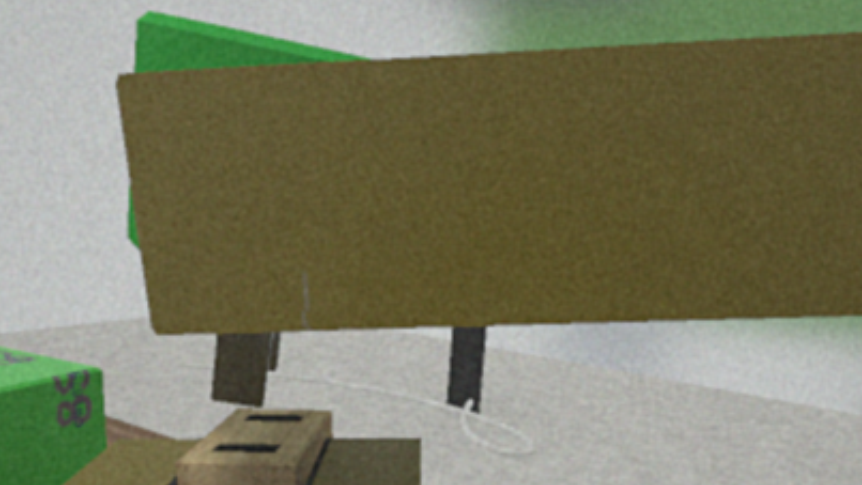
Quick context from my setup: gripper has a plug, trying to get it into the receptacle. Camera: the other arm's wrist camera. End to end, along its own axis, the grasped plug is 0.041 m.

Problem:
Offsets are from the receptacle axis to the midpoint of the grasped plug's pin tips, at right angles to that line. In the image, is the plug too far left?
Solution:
Yes
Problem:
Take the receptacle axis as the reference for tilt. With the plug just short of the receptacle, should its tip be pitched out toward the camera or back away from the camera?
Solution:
Out toward the camera
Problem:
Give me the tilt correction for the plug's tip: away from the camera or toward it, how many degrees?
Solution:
Toward the camera, 9°
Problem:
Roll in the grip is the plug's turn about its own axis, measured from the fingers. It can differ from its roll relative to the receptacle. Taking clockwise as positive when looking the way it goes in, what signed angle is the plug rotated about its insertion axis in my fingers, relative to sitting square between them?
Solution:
-9°
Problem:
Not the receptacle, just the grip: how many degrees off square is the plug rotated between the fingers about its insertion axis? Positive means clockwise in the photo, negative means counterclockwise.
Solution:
-9°
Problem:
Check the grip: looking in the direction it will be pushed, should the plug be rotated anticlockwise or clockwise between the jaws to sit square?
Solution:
It should be rotated clockwise between the jaws.
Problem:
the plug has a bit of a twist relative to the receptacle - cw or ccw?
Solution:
ccw
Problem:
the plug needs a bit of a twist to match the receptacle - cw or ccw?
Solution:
cw
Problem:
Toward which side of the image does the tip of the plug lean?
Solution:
Left
